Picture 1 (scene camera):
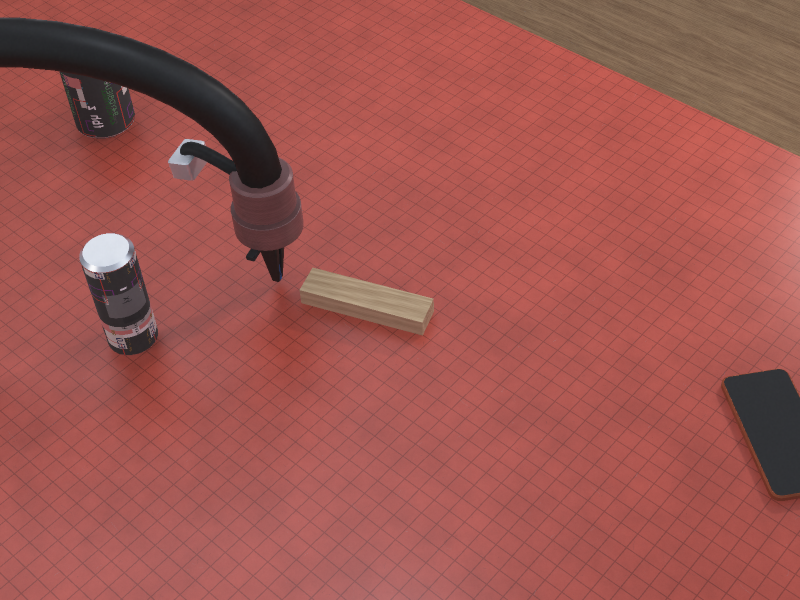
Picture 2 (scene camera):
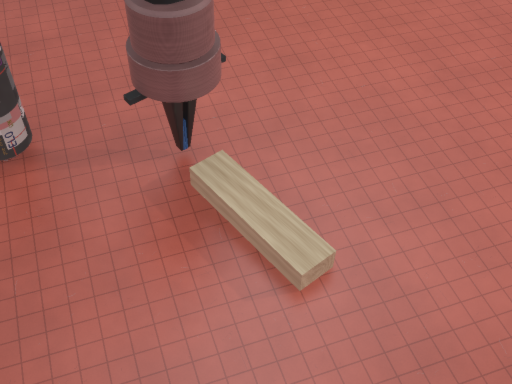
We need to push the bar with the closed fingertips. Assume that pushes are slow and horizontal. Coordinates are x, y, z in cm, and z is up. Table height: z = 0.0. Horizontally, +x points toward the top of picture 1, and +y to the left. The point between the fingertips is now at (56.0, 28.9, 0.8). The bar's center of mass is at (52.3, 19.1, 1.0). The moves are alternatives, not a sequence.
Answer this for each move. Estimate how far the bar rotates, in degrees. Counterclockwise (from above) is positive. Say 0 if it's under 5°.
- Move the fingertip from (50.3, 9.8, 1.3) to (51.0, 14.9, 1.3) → 0
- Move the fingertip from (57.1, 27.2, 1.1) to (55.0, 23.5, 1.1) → 0
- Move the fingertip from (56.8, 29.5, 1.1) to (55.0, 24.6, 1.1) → 0
